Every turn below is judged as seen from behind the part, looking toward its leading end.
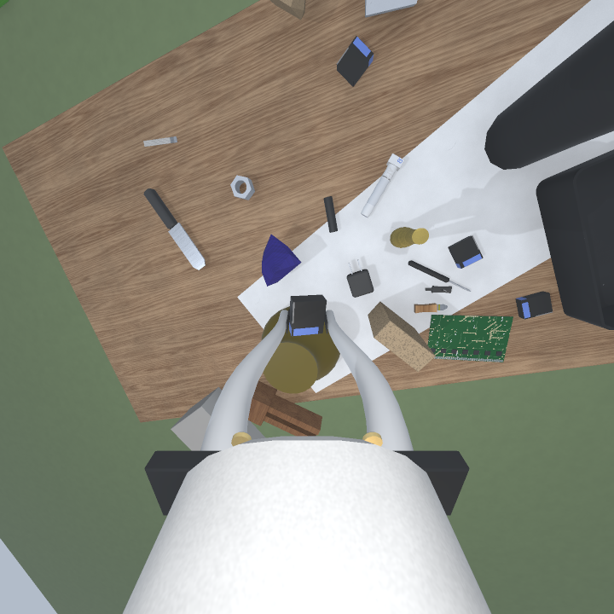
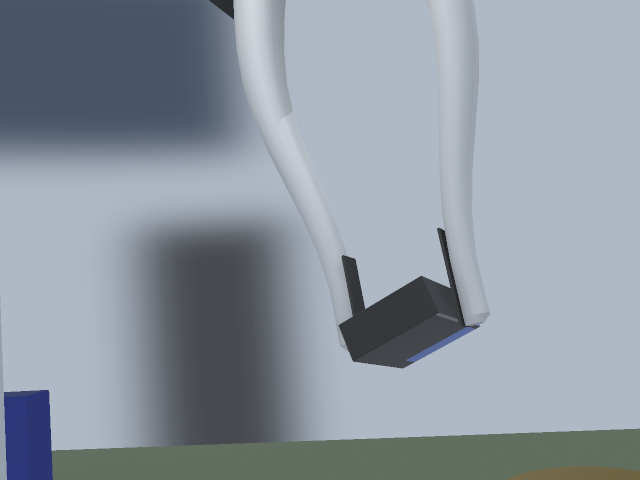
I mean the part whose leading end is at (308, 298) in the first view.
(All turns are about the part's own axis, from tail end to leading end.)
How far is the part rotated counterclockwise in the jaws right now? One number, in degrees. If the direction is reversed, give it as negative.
-15
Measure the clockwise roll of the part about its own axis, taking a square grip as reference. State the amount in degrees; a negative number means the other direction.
15
